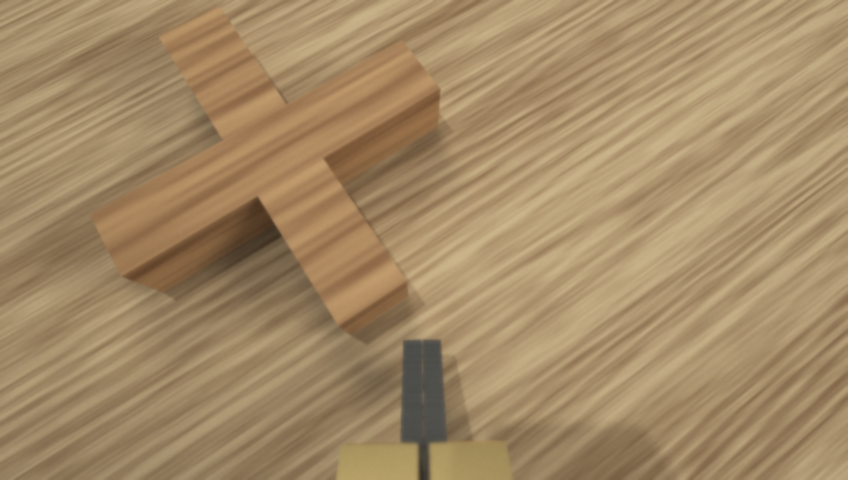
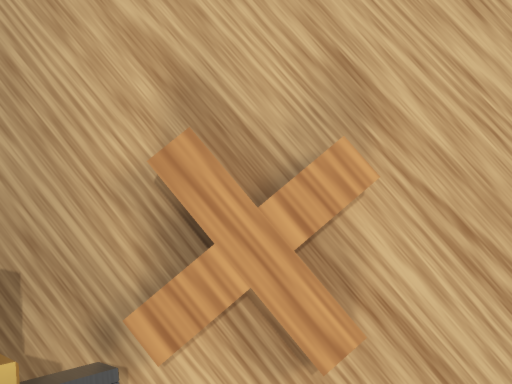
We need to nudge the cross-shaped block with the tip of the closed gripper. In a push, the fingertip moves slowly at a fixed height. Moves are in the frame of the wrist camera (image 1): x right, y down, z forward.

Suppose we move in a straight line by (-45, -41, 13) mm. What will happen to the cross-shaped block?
It slides, and turns clockwise by about 15° (seen from above).

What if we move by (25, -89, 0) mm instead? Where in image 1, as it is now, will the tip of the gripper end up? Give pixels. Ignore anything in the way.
(515, 28)
